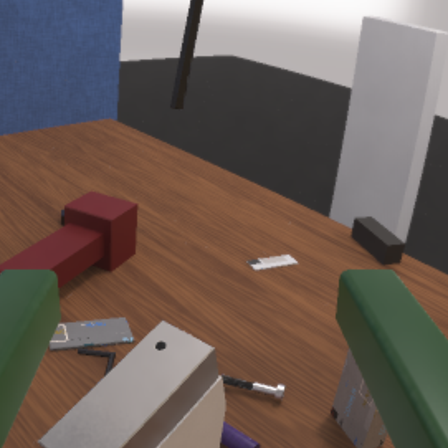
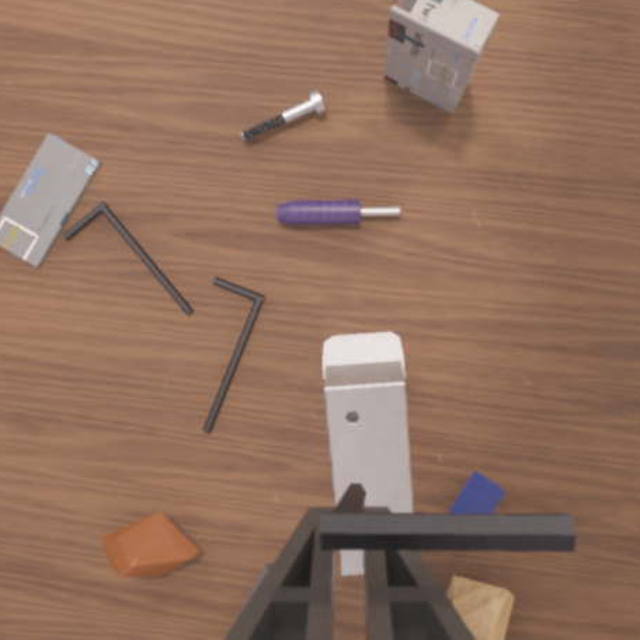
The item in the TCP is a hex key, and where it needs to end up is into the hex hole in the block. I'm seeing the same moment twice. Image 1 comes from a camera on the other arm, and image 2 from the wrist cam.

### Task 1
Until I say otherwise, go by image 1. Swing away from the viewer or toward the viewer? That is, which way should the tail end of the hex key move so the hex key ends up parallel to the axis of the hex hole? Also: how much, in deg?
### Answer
Toward, 20°
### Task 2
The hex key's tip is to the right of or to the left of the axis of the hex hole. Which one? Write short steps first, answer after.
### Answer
Tip at (176, 108), hex hole at (160, 345)
Gap along the axis ≈ 80.5 mm
Pushed straight in, it lands at (205, 305)
Its miss has a component of 51.0 px to the right
Scale that way ≈ 2.82 px/mm
Offset = 51.0 / 2.82 = 18.1 mm
So: Right
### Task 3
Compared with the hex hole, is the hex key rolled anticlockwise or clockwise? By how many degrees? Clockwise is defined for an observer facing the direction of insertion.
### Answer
Clockwise, 4°
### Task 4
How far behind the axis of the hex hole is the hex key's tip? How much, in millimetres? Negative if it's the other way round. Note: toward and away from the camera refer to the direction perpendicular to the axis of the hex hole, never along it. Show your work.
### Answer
Image 1: tip at (176, 108), hex hole at (160, 345)
Image 2: tip at (355, 492), hex hole at (352, 417)
Let g be the gap along the axis, d the offset away from image 1's camera, and s the offset to the right in image 1
s ≈ 18.1 mm
In image 1 it looks 62.3 mm out along the axis: 0.65 g + 0.76 d - 0.05 s = 62.3
In image 2 it looks 13.4 mm out along the axis: 0.43 g - 0.58 d - 0.69 s = 13.4
Solving: g = 80.0 mm, d = 14.7 mm
So: 14.7
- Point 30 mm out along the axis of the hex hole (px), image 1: (146, 284)
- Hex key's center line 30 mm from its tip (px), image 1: (196, 3)
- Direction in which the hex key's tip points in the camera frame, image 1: [-0.19, 0.94, 0.29]
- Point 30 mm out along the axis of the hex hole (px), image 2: (353, 469)
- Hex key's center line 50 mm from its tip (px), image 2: (346, 517)
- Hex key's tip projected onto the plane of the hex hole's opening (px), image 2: (351, 342)
